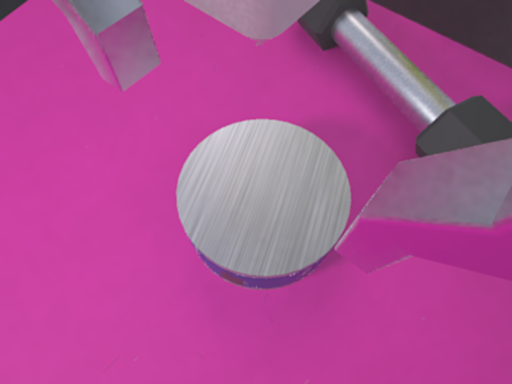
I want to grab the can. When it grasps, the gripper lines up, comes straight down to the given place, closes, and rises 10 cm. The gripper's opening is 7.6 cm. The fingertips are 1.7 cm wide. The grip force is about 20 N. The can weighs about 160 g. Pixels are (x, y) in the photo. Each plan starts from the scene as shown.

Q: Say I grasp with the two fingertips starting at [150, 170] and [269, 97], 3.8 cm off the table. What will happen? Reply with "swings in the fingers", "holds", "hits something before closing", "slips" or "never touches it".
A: never touches it

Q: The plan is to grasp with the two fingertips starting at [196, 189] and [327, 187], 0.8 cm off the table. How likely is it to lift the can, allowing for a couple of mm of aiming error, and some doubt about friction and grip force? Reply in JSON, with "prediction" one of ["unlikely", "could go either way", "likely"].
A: {"prediction": "unlikely"}

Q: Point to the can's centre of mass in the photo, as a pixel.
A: [262, 203]
